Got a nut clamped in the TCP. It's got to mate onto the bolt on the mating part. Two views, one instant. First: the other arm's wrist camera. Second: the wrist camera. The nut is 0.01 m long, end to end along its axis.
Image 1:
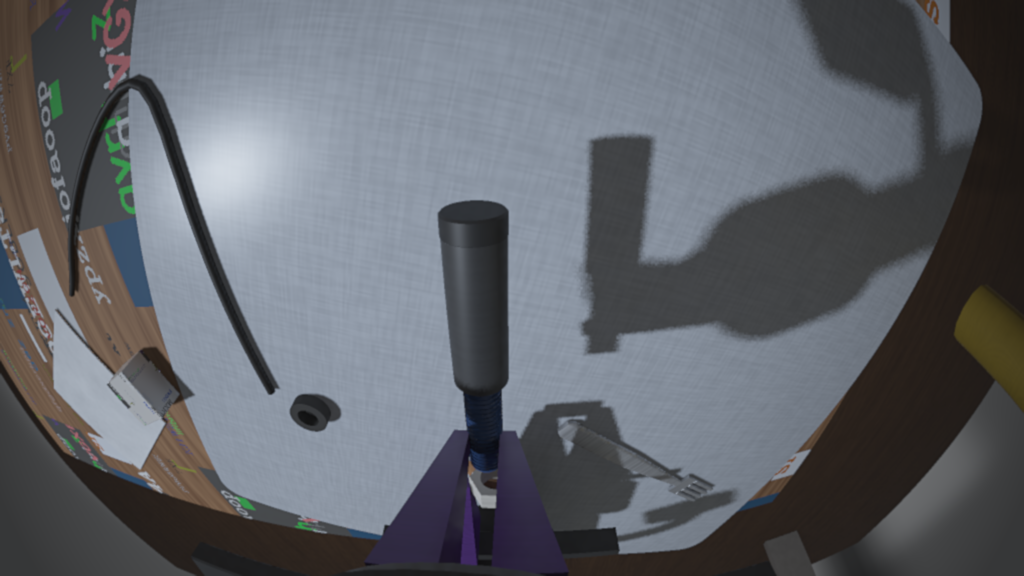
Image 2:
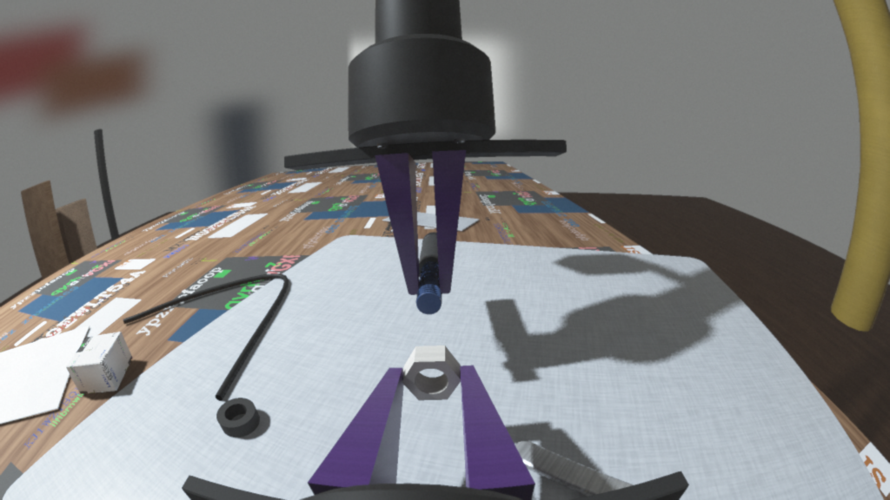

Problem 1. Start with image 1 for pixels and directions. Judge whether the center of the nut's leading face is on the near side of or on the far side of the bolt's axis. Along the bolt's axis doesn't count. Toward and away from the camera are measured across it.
Far side
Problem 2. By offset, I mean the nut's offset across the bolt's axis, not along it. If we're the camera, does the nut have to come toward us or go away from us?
toward us
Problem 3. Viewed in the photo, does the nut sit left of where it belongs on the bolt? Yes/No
No
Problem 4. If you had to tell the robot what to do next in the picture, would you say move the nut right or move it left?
I'd say move it left.
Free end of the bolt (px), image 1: (486, 459)
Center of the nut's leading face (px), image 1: (494, 477)
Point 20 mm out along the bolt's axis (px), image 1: (489, 489)
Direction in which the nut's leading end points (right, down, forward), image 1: [0.00, -0.87, -0.49]
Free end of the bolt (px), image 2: (428, 303)
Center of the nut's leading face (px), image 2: (432, 365)
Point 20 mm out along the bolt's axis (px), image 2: (426, 327)
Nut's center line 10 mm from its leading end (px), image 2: (431, 381)
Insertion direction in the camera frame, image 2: [0.00, -0.32, 0.95]
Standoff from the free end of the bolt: 29.2 mm
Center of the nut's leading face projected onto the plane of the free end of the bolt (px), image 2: (433, 327)
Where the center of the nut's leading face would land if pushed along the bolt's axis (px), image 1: (492, 434)
